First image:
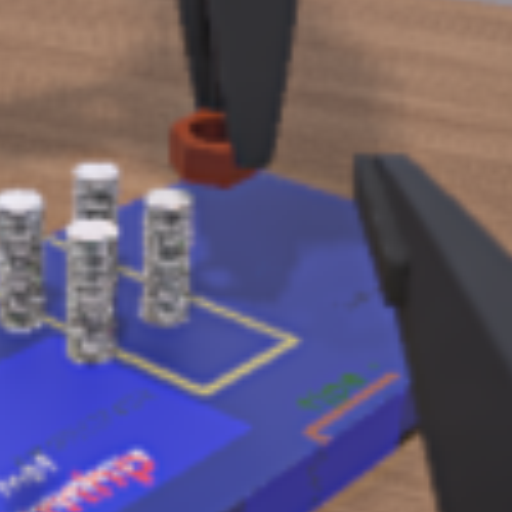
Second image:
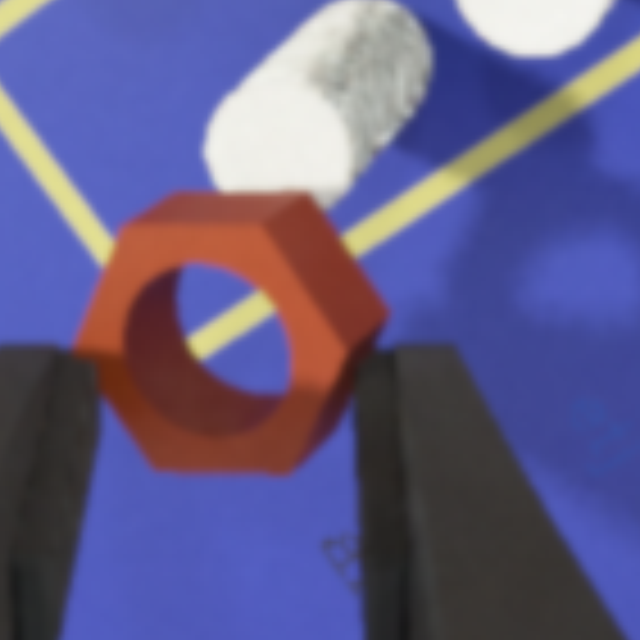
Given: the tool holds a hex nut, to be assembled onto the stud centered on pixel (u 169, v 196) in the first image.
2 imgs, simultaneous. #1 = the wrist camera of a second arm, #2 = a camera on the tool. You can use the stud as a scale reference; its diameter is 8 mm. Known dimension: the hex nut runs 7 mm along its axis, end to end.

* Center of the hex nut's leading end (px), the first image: (212, 168)
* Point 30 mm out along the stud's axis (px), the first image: (176, 17)
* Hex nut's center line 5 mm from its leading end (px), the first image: (215, 140)
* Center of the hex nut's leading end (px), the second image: (258, 310)
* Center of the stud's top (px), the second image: (278, 154)
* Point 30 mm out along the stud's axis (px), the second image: (108, 334)
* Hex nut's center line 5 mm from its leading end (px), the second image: (220, 340)
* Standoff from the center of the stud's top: 5 mm
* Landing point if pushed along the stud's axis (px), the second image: (279, 284)
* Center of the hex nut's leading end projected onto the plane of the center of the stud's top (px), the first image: (211, 194)

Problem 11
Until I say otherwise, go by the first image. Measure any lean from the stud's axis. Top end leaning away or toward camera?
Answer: toward

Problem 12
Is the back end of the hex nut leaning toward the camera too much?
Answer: Yes

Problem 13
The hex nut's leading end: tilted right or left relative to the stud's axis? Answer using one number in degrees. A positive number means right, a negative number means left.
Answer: -2

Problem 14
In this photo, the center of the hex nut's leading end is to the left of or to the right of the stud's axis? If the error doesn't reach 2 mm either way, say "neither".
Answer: Right

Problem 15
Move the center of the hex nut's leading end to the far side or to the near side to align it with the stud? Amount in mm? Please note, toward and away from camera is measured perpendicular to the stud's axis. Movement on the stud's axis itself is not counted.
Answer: Near side, 2 mm

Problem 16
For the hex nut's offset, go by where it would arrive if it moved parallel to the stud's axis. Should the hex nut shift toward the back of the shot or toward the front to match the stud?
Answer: Toward the front
